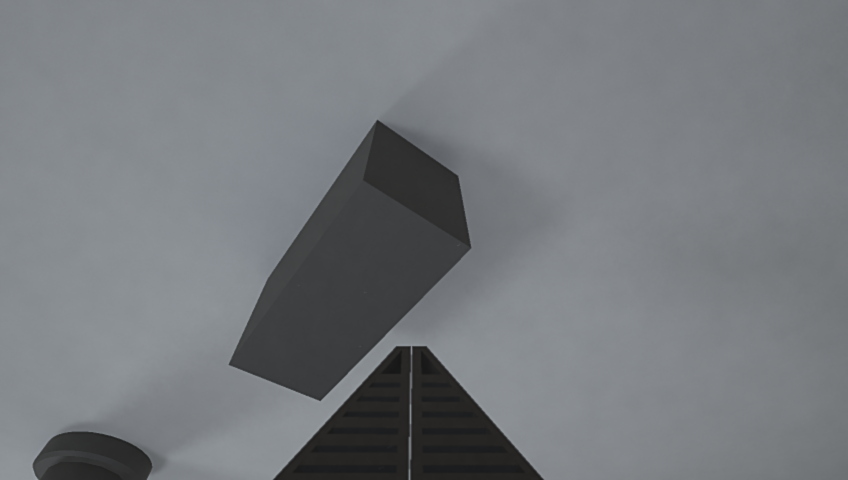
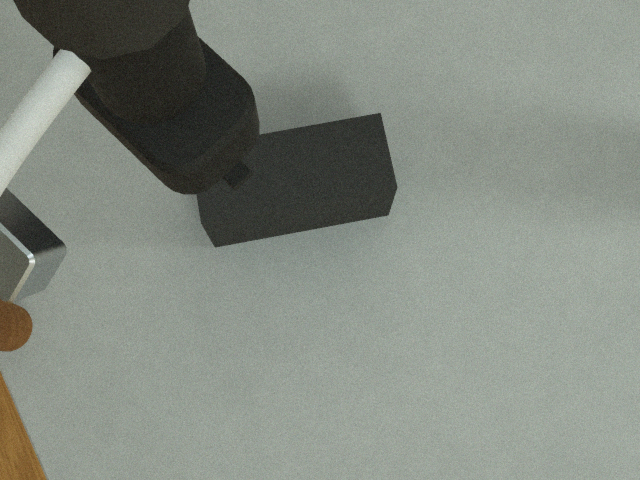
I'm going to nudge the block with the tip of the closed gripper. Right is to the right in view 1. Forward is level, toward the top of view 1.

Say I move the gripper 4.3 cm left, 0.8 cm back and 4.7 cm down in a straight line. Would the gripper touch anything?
No.
